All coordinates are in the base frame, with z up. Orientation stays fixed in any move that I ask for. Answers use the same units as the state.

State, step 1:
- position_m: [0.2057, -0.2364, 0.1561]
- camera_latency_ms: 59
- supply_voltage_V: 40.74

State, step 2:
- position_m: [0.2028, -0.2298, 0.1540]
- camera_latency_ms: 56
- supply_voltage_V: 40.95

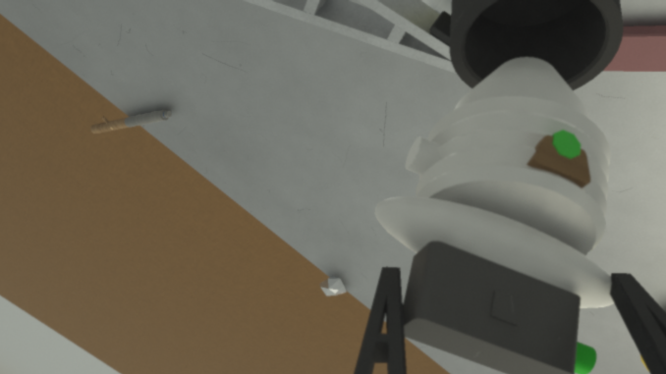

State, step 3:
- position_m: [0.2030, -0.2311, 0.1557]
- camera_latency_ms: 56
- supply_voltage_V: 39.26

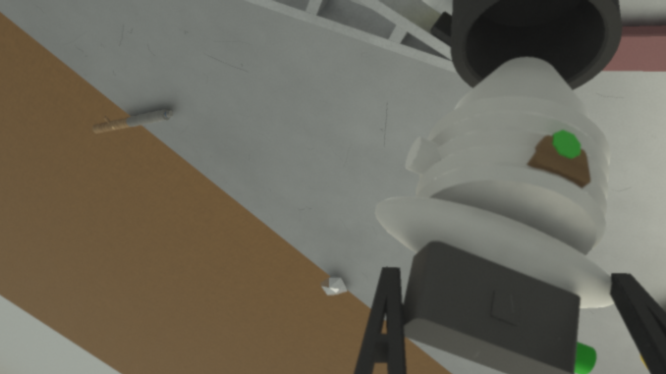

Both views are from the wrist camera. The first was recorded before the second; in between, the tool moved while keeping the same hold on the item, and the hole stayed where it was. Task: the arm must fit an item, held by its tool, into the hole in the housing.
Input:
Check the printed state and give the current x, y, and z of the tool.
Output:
[0.2030, -0.2311, 0.1557]
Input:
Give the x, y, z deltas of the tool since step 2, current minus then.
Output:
[0.0002, -0.0013, 0.0017]
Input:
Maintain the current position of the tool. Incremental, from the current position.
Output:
[0.0000, 0.0000, 0.0000]
